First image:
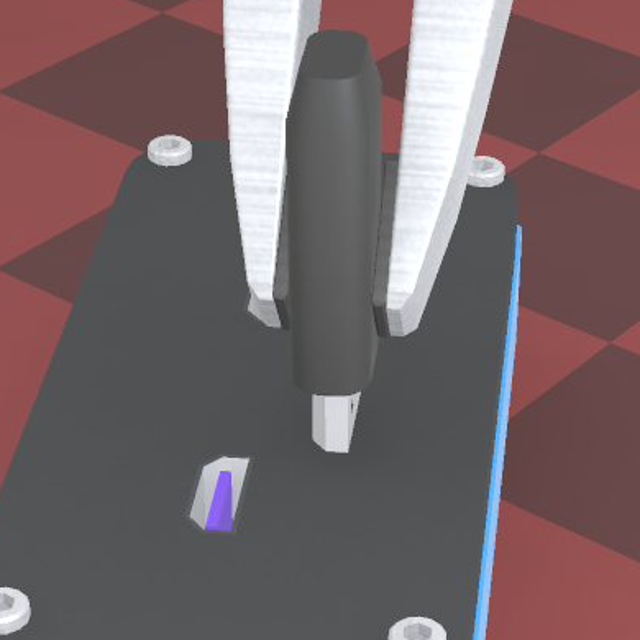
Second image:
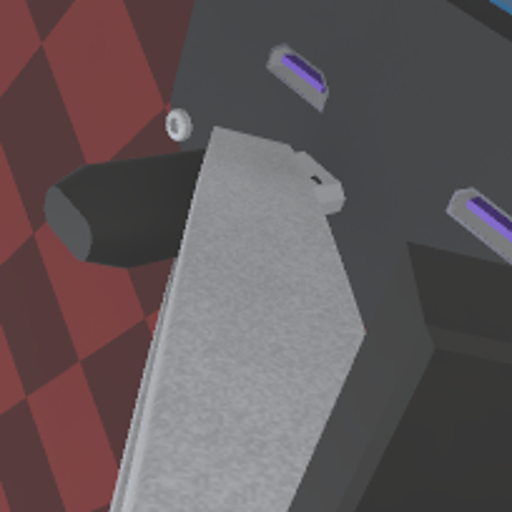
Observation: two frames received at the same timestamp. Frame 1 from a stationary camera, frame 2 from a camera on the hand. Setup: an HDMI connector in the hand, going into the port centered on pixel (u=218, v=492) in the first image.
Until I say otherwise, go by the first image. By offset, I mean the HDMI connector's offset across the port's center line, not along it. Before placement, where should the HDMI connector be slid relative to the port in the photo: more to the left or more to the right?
It should be slid more to the left.
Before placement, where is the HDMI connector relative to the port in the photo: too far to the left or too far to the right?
It's too far to the right.
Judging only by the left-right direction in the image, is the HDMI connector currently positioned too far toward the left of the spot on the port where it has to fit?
No
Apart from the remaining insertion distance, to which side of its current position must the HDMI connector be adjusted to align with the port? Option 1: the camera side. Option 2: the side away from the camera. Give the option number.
1
